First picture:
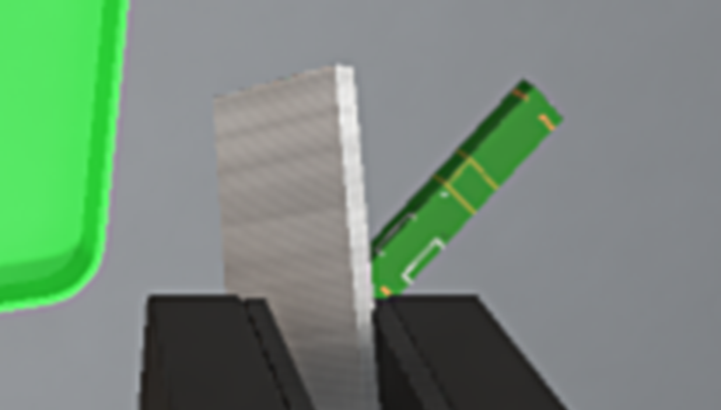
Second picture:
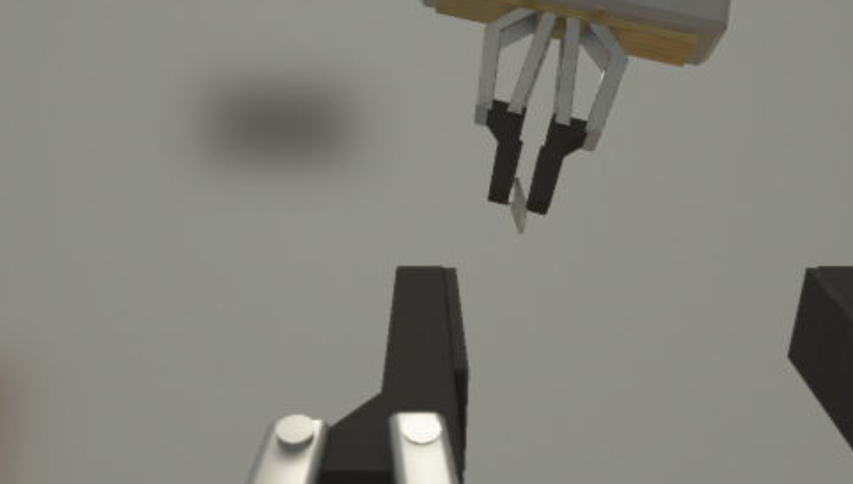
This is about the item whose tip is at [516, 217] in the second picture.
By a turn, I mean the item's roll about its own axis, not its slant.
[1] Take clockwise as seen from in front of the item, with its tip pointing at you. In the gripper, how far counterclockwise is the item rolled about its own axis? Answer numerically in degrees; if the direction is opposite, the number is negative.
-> 31.2
